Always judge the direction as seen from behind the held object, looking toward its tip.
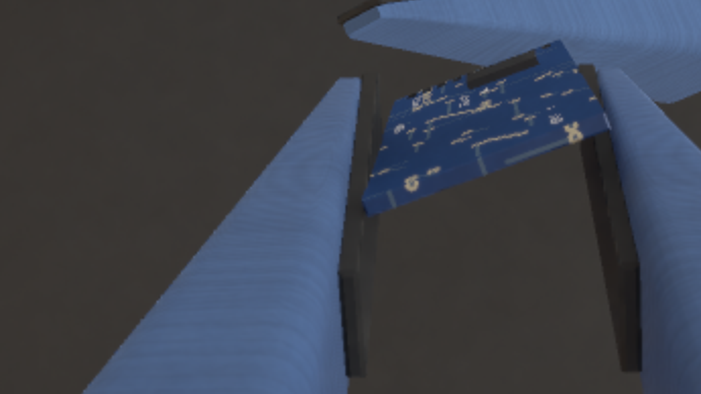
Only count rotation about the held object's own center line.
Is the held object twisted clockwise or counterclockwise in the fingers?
counterclockwise
